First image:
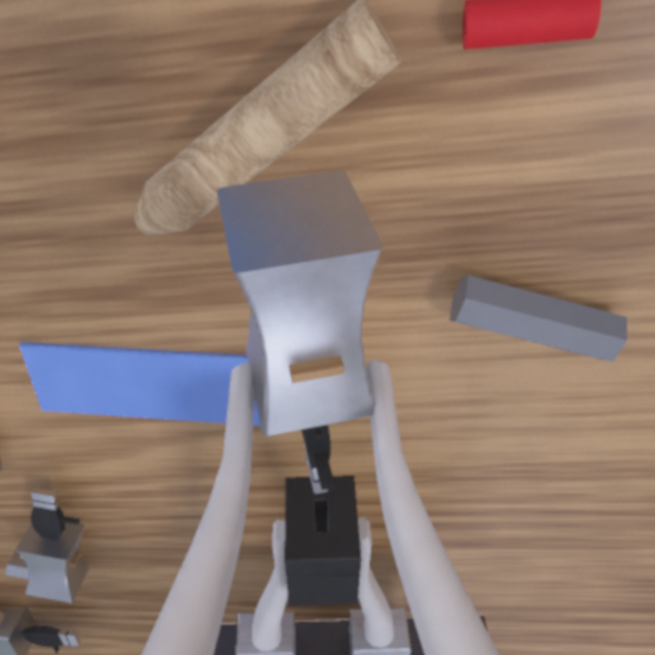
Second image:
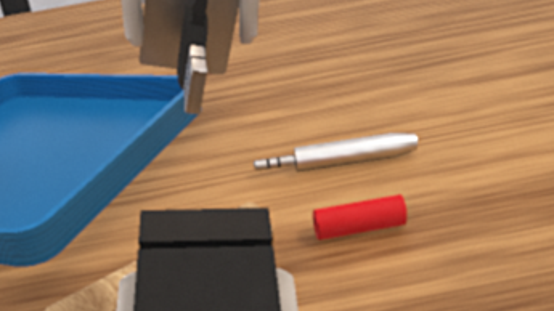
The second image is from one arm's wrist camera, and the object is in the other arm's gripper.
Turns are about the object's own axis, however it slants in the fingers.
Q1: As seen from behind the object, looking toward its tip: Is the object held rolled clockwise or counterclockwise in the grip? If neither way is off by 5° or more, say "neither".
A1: Counterclockwise
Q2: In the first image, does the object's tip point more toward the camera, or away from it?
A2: Away
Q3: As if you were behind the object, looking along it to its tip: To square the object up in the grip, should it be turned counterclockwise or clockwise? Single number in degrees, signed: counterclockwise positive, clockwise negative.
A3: -10
